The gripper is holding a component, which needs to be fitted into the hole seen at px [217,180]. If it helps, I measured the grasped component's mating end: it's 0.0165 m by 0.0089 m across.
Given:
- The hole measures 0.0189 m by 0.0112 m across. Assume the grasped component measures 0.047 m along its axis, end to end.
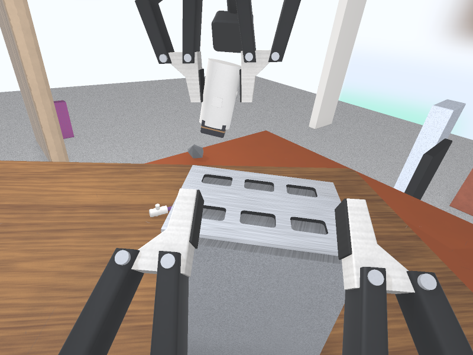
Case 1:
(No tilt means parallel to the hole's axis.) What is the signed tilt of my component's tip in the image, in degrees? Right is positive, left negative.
-7°

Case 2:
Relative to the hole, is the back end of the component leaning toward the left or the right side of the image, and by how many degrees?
Toward the right side, 7 degrees

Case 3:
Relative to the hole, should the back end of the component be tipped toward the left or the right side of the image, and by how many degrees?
Toward the left side, 7 degrees

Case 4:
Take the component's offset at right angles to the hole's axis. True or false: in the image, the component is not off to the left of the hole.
False

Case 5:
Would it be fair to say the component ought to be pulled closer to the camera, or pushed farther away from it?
pulled
